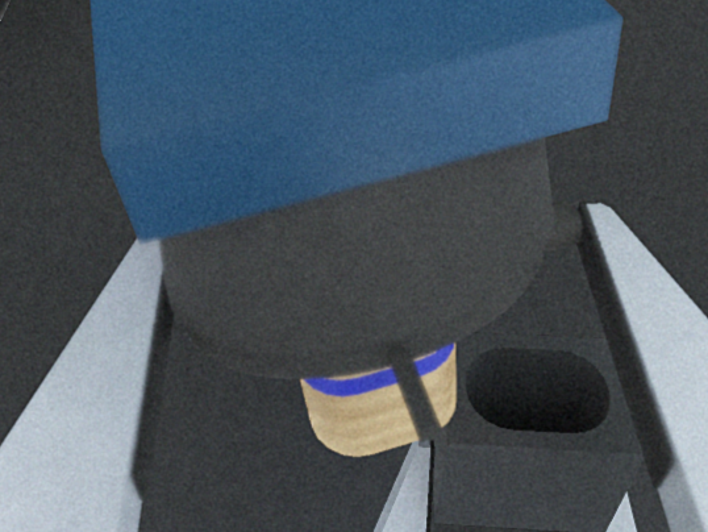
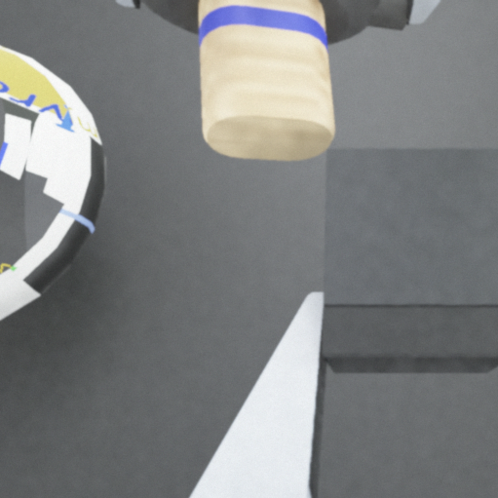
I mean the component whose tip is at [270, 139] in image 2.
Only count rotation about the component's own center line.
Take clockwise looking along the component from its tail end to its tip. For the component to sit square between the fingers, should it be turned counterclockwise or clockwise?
Clockwise
